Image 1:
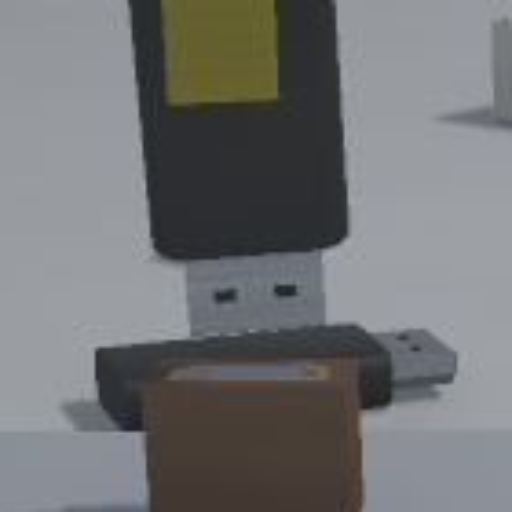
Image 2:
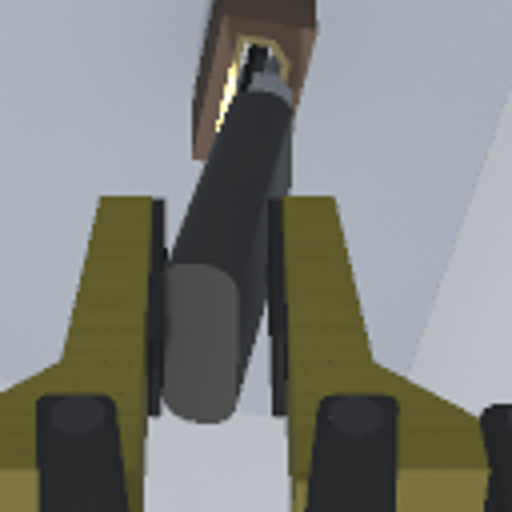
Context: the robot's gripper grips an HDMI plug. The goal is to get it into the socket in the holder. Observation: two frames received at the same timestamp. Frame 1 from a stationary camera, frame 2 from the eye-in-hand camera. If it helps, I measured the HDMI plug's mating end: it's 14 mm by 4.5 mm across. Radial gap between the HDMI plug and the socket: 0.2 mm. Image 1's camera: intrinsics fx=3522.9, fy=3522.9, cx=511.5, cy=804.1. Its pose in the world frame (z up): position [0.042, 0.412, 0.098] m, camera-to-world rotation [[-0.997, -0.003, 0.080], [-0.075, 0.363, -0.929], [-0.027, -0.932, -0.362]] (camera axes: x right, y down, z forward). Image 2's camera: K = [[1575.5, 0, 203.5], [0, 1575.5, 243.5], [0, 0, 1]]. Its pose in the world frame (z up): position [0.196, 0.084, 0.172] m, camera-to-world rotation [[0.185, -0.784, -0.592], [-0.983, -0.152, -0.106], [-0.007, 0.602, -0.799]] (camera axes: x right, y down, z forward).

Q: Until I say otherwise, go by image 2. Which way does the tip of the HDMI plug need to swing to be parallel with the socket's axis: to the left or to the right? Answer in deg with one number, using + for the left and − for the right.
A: 11.2

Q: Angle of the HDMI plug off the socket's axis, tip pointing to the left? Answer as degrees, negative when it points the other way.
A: -11.2

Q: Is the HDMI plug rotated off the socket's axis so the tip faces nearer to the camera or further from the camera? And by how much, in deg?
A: 2.4° further

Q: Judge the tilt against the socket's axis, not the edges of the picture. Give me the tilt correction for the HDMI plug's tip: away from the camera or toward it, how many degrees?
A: Toward the camera, 2.4°
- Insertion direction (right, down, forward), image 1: [0.03, 0.93, 0.36]
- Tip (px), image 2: (272,124)
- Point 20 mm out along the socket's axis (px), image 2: (256,191)
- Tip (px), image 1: (257,322)

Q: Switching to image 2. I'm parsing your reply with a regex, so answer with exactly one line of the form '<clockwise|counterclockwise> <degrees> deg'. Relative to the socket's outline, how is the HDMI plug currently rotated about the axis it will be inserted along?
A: counterclockwise 10.9 deg

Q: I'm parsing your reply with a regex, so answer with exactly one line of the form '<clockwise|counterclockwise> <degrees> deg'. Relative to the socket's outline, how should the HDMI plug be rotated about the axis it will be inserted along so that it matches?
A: clockwise 10.9 deg
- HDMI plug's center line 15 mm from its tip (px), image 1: (246,186)

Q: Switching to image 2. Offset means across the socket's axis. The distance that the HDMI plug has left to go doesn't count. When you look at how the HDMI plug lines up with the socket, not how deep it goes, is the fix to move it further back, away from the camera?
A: No

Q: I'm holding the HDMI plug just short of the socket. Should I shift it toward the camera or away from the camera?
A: I should shift it toward the camera.
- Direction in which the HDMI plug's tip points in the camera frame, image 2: [0.20, -0.57, 0.80]
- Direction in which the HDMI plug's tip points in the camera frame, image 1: [0.03, 0.84, 0.54]
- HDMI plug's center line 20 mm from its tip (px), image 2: (242,217)
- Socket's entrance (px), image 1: (250,372)
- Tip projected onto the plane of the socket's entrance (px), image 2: (271,104)
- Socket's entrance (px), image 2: (252,97)
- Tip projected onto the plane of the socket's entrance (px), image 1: (259,366)
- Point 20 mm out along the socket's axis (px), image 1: (240,178)
